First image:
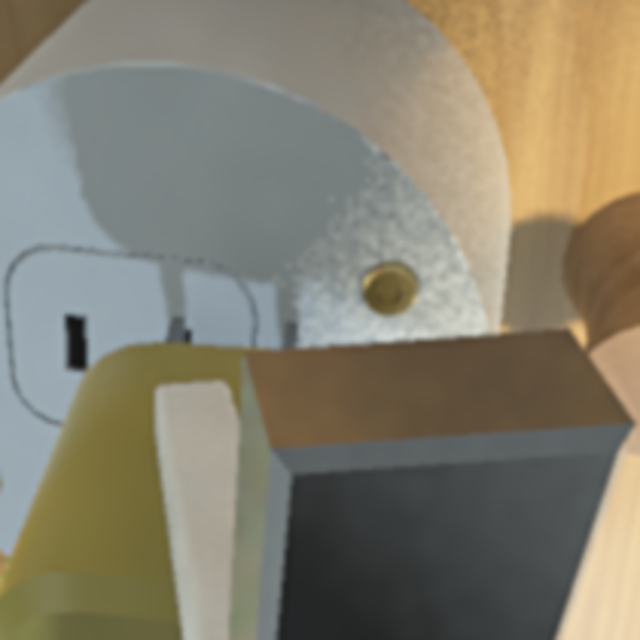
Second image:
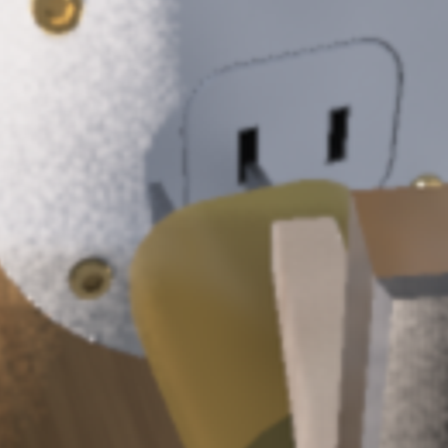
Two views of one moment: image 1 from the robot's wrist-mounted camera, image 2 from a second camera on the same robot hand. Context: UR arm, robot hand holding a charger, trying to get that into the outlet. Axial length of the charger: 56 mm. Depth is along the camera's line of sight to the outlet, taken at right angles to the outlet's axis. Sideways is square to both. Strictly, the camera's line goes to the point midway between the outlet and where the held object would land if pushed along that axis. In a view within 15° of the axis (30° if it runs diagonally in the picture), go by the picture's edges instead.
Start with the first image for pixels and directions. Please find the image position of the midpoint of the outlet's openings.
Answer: [127, 350]

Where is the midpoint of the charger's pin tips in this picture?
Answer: [234, 342]

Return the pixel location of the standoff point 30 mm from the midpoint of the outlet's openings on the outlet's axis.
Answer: [46, 498]

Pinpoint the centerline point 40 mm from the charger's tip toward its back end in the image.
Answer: [182, 570]

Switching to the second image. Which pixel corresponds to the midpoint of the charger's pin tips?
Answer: [203, 193]

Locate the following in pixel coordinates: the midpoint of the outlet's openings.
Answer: [293, 145]

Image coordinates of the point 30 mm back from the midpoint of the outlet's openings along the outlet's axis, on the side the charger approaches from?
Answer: [413, 266]

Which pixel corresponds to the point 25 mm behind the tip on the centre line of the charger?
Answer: [268, 302]

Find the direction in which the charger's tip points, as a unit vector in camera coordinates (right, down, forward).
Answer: [-0.28, -0.66, 0.70]

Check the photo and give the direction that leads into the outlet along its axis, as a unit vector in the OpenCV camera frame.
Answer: [-0.36, -0.64, 0.68]

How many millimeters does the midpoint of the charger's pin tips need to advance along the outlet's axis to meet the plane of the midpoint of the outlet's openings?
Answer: 0.8 mm

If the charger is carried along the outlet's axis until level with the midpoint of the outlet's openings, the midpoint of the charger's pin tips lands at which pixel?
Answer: [201, 190]

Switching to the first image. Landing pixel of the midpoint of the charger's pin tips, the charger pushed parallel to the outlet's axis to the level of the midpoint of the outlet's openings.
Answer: [235, 339]

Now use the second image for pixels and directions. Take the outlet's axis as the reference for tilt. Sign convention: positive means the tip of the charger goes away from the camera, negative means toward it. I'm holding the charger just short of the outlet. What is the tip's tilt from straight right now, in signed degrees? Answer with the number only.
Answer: 4

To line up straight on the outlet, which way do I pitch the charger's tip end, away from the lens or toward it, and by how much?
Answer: Toward the lens, 4°

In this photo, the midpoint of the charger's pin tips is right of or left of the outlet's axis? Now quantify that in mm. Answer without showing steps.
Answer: Left, 12.4 mm

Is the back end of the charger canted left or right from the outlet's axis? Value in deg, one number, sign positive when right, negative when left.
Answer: -4

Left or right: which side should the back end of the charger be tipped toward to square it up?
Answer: Right

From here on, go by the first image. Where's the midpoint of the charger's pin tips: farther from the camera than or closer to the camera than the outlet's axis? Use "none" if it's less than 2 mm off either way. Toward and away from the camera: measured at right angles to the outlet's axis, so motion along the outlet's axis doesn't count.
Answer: Closer

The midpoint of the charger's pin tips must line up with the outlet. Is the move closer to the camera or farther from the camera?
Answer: Farther
